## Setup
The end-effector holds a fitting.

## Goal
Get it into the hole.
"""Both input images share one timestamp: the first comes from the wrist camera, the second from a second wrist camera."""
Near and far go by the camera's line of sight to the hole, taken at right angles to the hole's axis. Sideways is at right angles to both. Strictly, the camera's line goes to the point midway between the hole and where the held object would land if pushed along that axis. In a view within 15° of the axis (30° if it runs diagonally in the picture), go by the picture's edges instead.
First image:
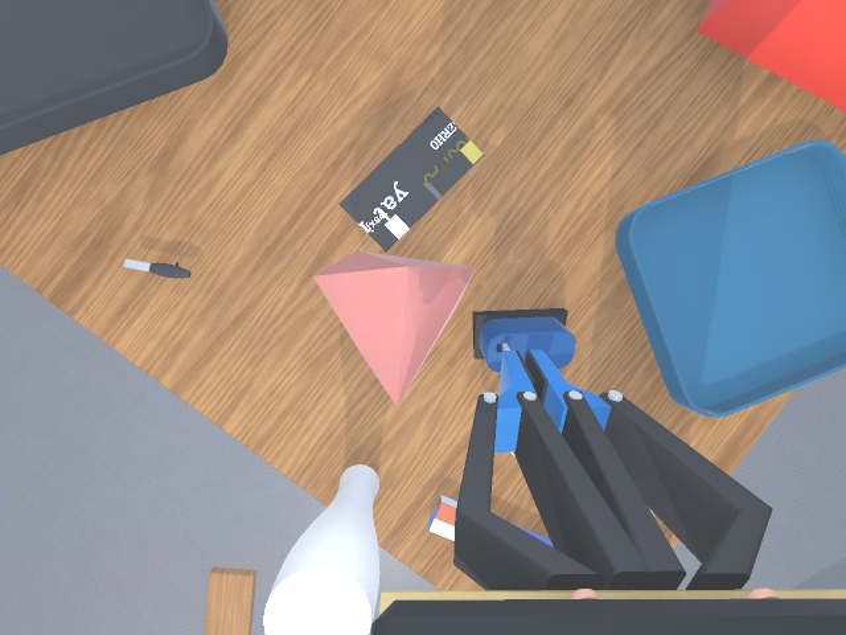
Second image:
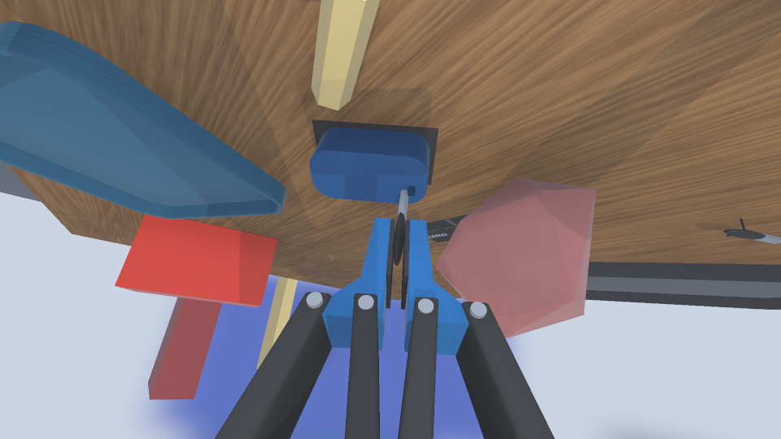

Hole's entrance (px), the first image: [499, 347]
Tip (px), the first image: [504, 347]
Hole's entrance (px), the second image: [410, 191]
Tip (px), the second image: [404, 194]
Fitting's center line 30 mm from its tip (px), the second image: [398, 243]
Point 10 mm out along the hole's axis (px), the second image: [409, 206]
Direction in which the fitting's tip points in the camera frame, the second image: [0.11, -0.71, 0.69]
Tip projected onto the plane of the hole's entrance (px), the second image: [404, 192]
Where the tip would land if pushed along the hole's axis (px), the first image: [504, 346]

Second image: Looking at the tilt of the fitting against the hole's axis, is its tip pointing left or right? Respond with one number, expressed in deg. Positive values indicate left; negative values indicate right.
0

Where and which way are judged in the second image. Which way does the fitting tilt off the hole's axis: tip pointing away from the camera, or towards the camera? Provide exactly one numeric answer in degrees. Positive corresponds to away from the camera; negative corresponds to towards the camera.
-1

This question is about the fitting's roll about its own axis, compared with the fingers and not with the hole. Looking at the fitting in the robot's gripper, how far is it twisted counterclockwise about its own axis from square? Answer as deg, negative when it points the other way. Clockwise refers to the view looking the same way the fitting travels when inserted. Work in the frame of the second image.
14

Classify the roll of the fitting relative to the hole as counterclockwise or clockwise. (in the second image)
Counterclockwise

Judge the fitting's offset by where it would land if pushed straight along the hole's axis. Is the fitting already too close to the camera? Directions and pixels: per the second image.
No

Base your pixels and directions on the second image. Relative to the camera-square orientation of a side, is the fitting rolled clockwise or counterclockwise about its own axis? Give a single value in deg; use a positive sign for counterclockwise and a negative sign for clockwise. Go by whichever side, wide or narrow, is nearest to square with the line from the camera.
16
